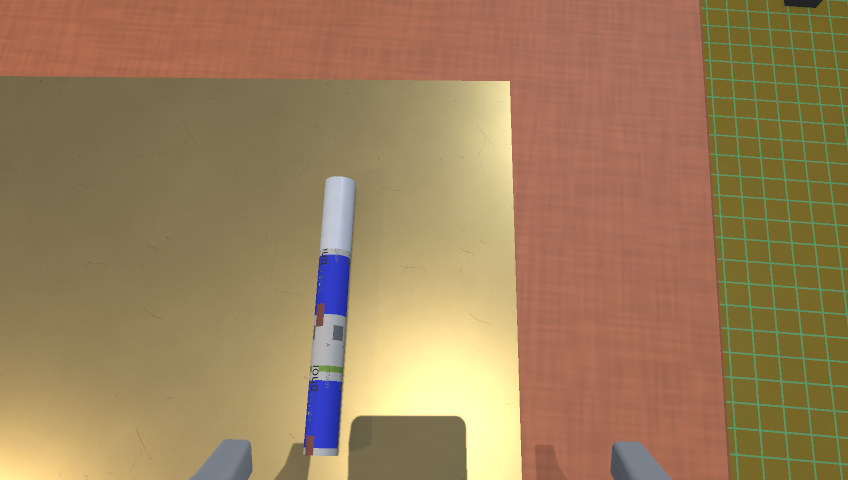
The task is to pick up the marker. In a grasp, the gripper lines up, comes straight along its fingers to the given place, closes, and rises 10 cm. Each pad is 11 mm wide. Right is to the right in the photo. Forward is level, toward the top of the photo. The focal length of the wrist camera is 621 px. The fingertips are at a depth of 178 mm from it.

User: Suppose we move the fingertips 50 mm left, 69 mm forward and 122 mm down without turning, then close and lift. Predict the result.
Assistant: It's held firmly, and lifts cleanly.

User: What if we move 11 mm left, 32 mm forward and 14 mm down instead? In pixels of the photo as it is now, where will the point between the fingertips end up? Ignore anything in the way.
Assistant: [397, 353]

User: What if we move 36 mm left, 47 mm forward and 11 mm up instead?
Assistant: [309, 288]
